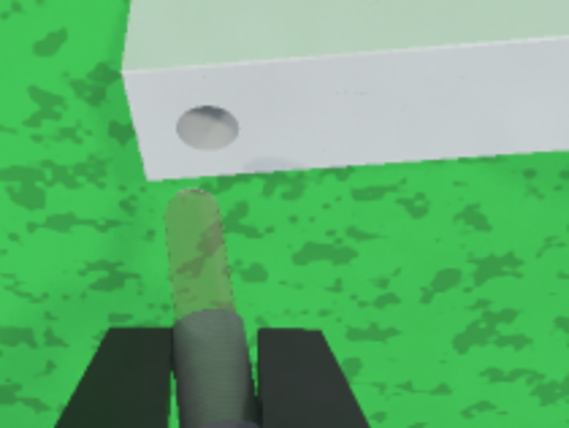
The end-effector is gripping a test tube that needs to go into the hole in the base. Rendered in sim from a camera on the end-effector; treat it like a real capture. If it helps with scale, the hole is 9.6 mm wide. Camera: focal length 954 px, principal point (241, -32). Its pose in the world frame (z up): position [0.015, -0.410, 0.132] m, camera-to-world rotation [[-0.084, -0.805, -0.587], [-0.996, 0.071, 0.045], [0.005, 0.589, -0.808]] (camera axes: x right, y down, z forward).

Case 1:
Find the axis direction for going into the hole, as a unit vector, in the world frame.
[0.00, 0.00, -1.00]
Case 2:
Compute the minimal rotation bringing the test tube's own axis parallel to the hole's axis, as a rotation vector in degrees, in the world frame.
[-8, 5, 0]
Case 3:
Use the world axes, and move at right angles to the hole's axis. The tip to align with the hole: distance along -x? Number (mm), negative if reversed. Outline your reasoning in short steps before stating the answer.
Move right ≈ 2.3 mm, along [-0.14, -0.99, 0.00]
Move farther from the camera ≈ -4.2 mm, along [-0.99, 0.14, 0.00]
x: 2.3 × -0.14 + -4.2 × -0.99 = 3.8 mm
Answer: -3.8
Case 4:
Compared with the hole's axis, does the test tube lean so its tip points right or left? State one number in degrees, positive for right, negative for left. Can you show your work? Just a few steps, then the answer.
Tip at (189, 194)
30 mm back along its center line: (216, 396)
If it were straight, that would be at (179, 389)
The difference has a component of 36.9 px right
At about 8.25 px/mm, that's 36.9 / 8.25 = 4.5 mm
Its back end leans asin(4.5 / 30) = 9° that way, so its tip points left
Answer: -9
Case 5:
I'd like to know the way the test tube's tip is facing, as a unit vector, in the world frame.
[0.09, 0.14, -0.99]
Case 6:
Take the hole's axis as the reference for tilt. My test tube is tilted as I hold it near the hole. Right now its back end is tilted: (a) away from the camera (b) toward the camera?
a
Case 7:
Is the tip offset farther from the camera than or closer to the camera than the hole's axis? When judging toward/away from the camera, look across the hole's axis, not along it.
Farther
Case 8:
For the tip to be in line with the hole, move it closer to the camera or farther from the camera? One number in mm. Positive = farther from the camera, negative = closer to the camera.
-4.2
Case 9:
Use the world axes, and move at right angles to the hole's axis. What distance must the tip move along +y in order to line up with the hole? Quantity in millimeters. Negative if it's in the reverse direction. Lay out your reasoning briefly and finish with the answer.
Move right ≈ 2.3 mm, along [-0.14, -0.99, 0.00]
Move farther from the camera ≈ -4.2 mm, along [-0.99, 0.14, 0.00]
y: 2.3 × -0.99 + -4.2 × 0.14 = -2.9 mm
Answer: -2.9
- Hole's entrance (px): (207, 128)
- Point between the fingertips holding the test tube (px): (215, 345)
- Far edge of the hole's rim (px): (206, 150)
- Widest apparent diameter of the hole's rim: 63 px
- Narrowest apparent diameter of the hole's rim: 45 px
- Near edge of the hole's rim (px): (208, 106)
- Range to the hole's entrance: 14.6 cm
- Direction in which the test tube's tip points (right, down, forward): [-0.15, -0.64, 0.75]
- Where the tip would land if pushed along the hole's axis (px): (191, 147)
